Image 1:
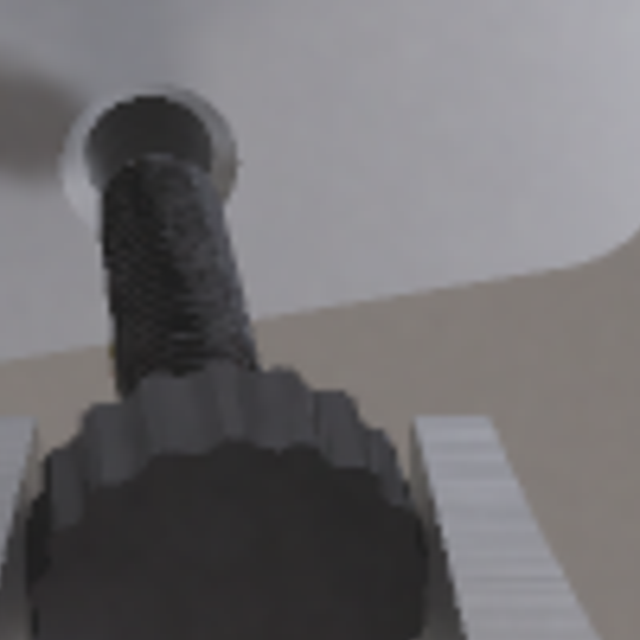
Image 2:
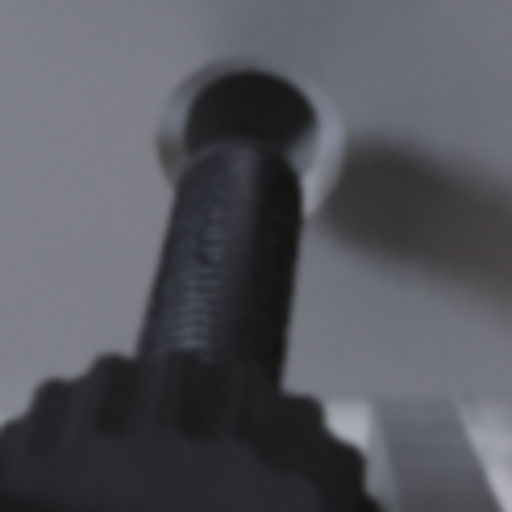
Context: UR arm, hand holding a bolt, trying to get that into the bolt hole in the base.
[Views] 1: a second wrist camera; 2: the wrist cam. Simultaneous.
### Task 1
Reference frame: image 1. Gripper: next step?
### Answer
It's lined up and straight, so guide it straight in.
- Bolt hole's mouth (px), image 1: (150, 166)
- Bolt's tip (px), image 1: (158, 208)
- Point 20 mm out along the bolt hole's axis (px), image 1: (172, 283)
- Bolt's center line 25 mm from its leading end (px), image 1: (189, 373)
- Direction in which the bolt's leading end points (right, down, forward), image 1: [-0.11, -0.57, 0.82]
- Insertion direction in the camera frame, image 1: [-0.11, -0.57, 0.82]
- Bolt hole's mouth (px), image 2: (250, 145)
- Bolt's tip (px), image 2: (241, 197)
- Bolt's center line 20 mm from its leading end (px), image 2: (215, 329)
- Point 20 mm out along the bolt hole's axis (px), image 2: (227, 266)
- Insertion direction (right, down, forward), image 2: [0.11, -0.54, 0.83]
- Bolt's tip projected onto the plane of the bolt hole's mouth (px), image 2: (250, 149)
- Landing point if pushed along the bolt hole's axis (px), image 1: (150, 162)
